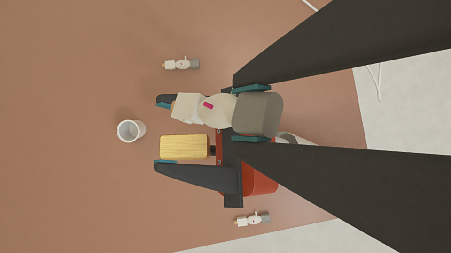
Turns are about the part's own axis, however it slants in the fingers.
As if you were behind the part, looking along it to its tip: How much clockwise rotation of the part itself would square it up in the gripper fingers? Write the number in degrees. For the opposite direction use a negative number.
-17

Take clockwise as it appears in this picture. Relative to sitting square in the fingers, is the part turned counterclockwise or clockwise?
Clockwise

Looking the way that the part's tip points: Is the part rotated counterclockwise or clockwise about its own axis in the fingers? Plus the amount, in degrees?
17 deg clockwise

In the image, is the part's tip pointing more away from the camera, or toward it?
Away

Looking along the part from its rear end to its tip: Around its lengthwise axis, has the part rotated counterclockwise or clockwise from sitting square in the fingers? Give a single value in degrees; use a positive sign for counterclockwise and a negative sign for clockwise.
-17
